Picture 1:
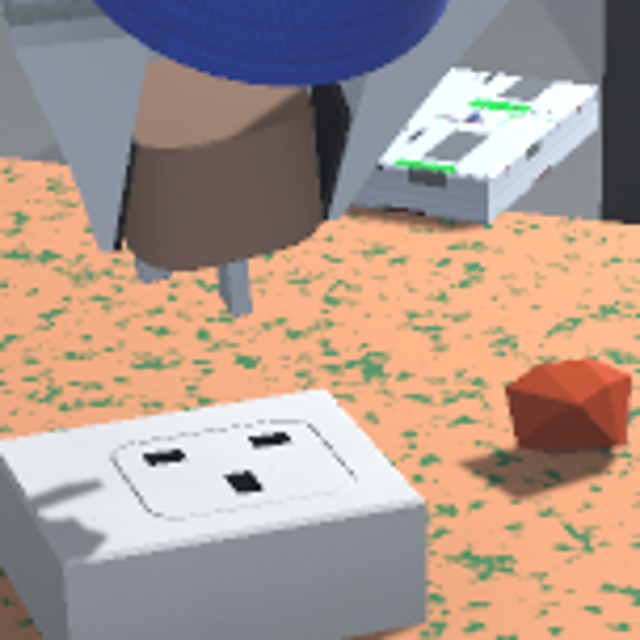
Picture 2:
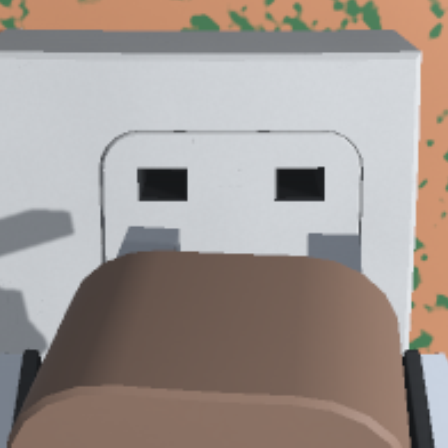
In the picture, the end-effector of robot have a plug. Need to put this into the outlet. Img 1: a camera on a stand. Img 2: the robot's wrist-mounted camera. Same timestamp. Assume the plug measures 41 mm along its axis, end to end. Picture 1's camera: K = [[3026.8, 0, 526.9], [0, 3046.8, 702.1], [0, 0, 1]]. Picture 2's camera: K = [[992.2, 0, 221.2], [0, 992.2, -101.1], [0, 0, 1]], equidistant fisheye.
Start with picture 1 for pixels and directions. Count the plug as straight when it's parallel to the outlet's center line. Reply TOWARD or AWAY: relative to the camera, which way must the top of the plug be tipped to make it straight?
AWAY
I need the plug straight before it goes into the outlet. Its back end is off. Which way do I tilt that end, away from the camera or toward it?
Away from the camera.
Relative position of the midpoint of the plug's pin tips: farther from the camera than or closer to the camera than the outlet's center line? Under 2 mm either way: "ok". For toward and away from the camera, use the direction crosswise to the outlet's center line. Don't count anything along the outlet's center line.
Farther
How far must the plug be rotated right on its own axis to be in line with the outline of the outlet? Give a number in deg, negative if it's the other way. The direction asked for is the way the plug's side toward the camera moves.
0
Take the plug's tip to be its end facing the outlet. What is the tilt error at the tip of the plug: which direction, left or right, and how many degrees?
Right, 3°
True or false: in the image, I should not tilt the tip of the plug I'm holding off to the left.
False
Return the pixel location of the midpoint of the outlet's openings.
(232, 467)
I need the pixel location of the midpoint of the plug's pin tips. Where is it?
(224, 287)
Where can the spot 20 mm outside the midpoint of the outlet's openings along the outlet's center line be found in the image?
(227, 373)
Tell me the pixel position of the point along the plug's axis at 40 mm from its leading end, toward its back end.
(203, 100)
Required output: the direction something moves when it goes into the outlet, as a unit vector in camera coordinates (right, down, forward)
[0.00, 0.87, 0.49]
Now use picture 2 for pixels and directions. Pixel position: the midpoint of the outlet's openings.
(231, 240)
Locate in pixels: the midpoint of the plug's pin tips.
(243, 307)
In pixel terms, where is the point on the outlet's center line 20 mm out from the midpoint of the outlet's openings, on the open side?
(232, 287)
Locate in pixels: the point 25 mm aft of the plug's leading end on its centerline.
(223, 430)
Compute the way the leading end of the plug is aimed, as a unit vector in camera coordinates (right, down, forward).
[0.10, -0.16, 0.98]
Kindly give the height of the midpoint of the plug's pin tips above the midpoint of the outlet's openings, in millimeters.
35.9 mm
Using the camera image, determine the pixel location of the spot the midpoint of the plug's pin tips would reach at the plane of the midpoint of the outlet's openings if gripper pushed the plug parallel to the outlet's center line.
(239, 218)
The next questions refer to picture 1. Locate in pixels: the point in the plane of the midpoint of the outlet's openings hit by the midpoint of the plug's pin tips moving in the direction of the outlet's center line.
(232, 458)
